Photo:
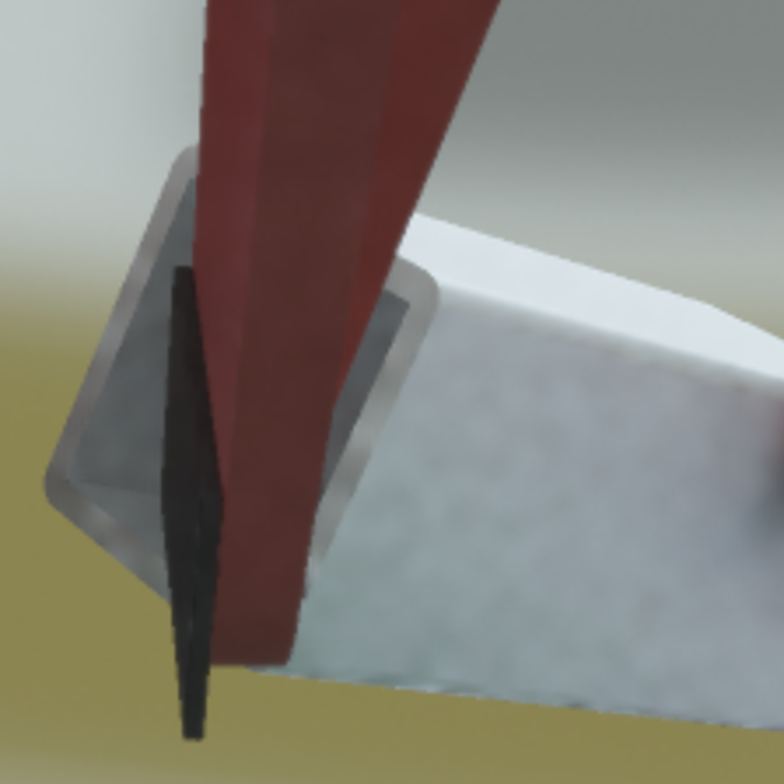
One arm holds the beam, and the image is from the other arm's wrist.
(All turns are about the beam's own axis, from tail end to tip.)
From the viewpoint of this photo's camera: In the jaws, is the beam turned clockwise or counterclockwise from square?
Clockwise
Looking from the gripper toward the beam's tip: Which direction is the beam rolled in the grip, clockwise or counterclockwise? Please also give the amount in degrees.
28.7° counterclockwise
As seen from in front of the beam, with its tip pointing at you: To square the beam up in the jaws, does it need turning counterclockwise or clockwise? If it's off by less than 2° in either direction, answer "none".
Counterclockwise
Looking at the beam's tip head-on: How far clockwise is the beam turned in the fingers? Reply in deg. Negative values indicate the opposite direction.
28.7
